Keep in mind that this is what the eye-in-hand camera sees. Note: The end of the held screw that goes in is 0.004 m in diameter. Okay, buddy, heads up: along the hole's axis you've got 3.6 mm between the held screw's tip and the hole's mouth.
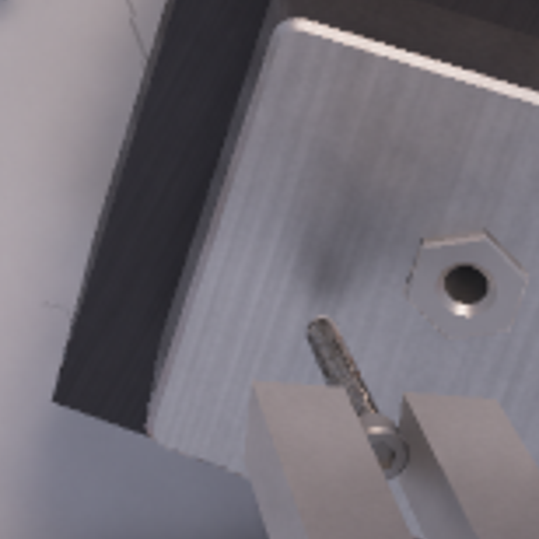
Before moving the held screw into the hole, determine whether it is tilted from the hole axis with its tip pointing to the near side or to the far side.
Far side

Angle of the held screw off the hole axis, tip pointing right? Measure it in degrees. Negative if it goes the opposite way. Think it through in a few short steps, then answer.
Tip at [321, 331]
20 mm back along its center line: [360, 416]
If it were straight, that would be at [320, 425]
The difference has a component of 40.6 px right
At about 9.61 px/mm, that's 40.6 / 9.61 = 4.2 mm
Its back end leans asin(4.2 / 20) = 12° that way, so its tip points left
Final answer: -12

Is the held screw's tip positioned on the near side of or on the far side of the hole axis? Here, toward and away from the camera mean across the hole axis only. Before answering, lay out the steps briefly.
Tip at [321, 331], hole at [466, 289]
Gap along the axis ≈ 3.6 mm
Pushed straight in, it lands at [322, 315]
Its miss has a component of 30.1 px to the far side
Scale that way ≈ 7.78 px/mm
Offset = 30.1 / 7.78 = 3.9 mm
Final answer: Far side

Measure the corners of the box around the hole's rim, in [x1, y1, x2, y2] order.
[444, 269, 489, 308]
